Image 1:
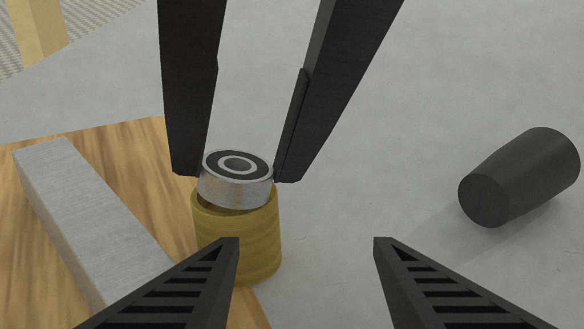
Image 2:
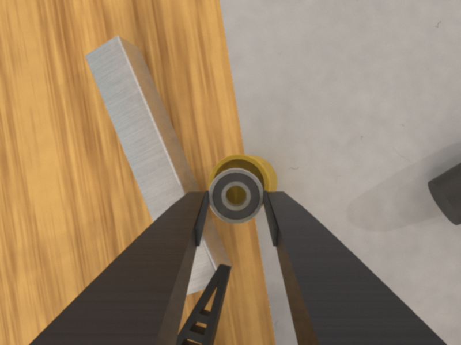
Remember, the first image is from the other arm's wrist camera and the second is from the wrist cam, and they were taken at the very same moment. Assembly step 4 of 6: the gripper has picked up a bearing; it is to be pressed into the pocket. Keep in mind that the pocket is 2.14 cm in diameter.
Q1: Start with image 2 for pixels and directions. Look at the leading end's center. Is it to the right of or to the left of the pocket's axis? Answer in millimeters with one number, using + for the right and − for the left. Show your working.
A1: Leading end at [236, 194], pocket at [238, 185]
Gap along the axis ≈ 2.6 mm
Pushed straight in, it lands at [237, 193]
Its miss has a component of 0.5 px to the left
Scale that way ≈ 2.43 px/mm
Offset = 0.5 / 2.43 = 0.2 mm
Answer: -0.2
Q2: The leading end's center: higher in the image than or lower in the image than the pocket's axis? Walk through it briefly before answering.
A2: Leading end at [236, 194], pocket at [238, 185]
Gap along the axis ≈ 2.6 mm
Pushed straight in, it lands at [237, 193]
Its miss has a component of 7.8 px toward the bottom of the picture
Scale that way ≈ 2.49 px/mm
Offset = 7.8 / 2.49 = 3.1 mm
Answer: lower
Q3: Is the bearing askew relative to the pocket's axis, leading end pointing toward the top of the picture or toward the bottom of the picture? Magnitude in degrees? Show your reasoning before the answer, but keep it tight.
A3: Leading end at [236, 194]
10 mm back along its center line: [236, 196]
If it were straight, that would be at [229, 196]
The difference has a component of 0.2 px toward the top of the picture
At about 2.74 px/mm, that's 0.2 / 2.74 = 0.1 mm
Its rear end leans asin(0.1 / 10) = 1° that way, so its leading end points toward the bottom of the picture
Answer: down, 1 deg
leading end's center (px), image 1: [233, 190]
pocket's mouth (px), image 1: [233, 192]
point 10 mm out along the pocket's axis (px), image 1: [230, 161]
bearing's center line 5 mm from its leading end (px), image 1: [235, 174]
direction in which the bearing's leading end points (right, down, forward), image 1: [-0.19, 0.88, 0.43]
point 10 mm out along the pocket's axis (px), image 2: [231, 187]
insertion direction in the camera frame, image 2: [0.26, -0.04, 0.97]
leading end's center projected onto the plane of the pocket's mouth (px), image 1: [234, 198]
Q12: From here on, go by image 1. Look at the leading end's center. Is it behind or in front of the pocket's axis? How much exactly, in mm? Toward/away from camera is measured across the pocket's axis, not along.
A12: in front, 3.1 mm
